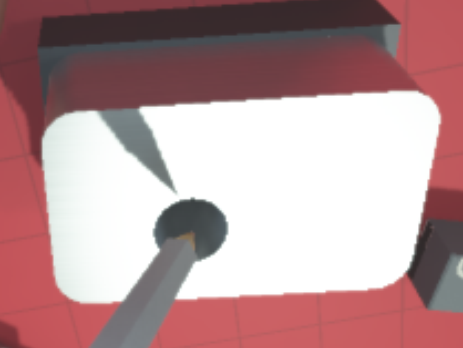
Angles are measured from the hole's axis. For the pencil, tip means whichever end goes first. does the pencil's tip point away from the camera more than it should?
yes
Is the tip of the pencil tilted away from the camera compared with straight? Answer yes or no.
yes
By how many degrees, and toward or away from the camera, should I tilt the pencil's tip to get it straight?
18.0 degrees, toward the camera.
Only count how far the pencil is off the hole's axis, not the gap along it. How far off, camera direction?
3.5 mm too close to the camera.
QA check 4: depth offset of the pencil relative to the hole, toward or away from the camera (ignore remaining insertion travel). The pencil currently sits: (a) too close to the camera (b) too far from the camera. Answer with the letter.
a
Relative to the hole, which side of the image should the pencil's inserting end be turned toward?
Left
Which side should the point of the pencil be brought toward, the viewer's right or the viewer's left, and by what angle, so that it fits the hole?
The viewer's left, 12.3°
